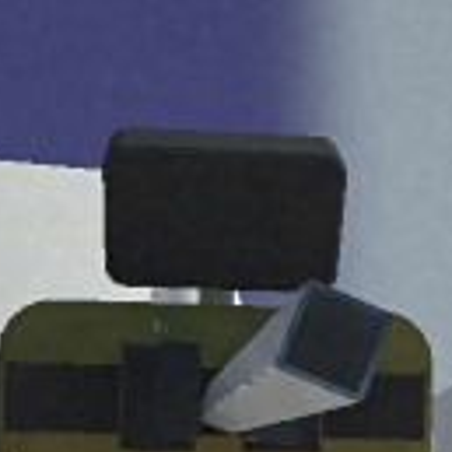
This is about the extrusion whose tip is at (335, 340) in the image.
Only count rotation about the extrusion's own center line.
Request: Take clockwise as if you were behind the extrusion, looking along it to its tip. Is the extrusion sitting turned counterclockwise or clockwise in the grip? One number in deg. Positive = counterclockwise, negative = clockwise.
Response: 21
